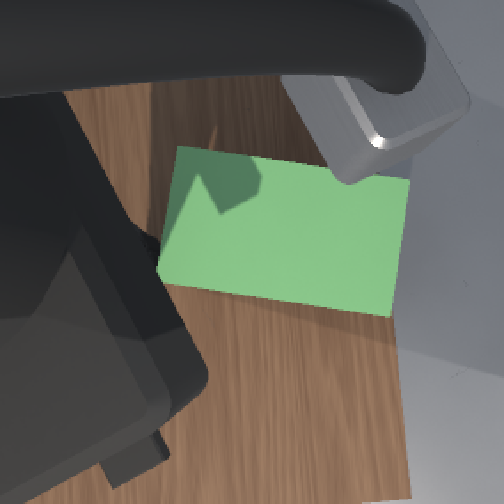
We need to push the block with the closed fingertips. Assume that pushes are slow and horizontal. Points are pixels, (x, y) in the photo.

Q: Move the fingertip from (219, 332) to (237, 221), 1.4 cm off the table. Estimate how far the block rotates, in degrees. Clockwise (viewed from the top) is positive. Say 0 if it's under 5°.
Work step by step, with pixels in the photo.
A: In the photo, it goes mostly up.
The center of mass is at (287, 238).
The push's line passes left of the center of mass.
Pushing up, left of the center of mass, turns it clockwise.
Answer: 42
